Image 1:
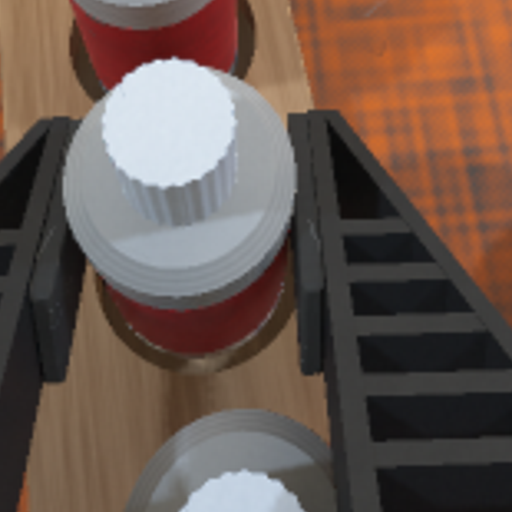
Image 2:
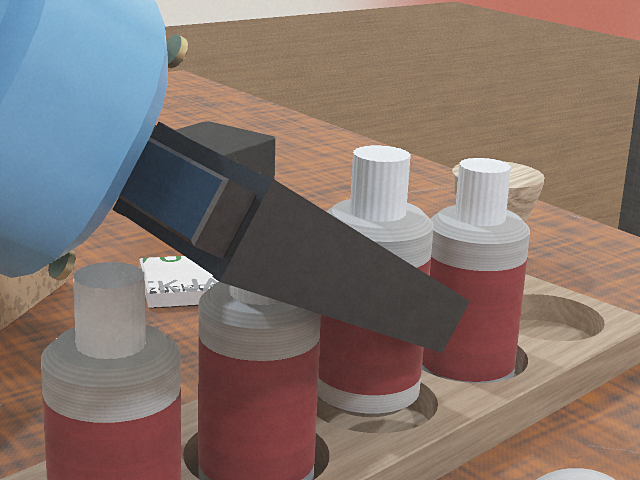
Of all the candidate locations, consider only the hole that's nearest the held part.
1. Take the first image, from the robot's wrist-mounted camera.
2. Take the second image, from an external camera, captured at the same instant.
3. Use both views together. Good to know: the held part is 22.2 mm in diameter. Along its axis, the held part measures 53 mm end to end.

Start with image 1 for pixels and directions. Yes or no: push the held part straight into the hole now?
Yes. It's lined up and straight, so guide it straight in.
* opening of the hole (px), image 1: (200, 257)
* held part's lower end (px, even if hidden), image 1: (199, 267)
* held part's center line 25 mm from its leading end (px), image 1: (188, 213)
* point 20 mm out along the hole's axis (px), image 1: (190, 215)
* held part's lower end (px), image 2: (365, 395)
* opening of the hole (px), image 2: (371, 399)
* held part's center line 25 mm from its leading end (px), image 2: (373, 285)
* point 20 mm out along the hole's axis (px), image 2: (377, 312)
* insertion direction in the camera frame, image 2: [-0.04, 0.93, 0.35]
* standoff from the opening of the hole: 1.4 mm
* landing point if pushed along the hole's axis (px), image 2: (365, 401)
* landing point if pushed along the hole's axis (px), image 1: (200, 269)
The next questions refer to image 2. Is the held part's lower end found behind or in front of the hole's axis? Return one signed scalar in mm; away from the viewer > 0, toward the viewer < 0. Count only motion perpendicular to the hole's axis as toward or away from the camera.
-1.0
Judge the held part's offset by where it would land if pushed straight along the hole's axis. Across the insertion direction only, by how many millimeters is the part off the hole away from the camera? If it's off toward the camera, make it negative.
-1.0 mm
